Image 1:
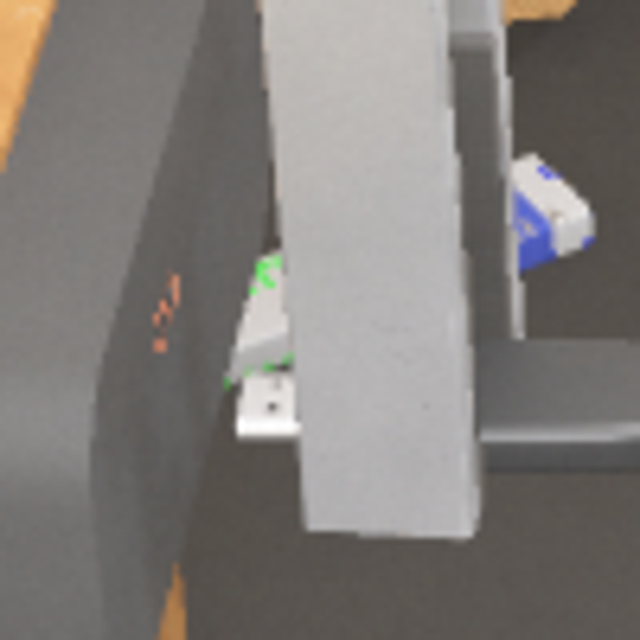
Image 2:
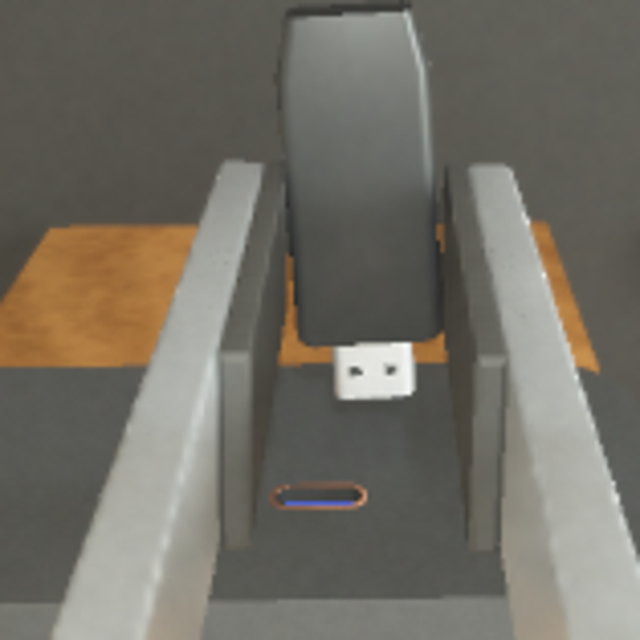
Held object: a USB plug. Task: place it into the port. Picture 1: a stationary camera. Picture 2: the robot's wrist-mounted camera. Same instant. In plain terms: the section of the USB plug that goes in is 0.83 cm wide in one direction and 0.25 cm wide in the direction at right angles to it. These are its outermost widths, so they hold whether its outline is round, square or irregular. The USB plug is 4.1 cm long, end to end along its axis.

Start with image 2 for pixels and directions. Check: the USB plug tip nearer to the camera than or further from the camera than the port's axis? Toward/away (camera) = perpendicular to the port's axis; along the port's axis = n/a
Further
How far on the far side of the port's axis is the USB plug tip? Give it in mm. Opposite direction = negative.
6.3
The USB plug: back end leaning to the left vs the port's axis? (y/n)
Yes
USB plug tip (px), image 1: (240, 406)
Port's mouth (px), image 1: (165, 310)
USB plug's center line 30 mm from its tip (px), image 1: (560, 406)
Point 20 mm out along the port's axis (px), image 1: (377, 318)
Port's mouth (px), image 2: (318, 496)
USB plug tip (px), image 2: (375, 392)
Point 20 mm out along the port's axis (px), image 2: (314, 313)
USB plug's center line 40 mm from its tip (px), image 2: (349, 21)
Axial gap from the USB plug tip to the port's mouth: 7.6 mm
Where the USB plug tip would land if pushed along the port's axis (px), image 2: (375, 457)
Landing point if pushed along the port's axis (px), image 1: (160, 403)
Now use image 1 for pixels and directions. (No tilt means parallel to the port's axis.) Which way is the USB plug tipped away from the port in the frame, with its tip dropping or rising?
dropping
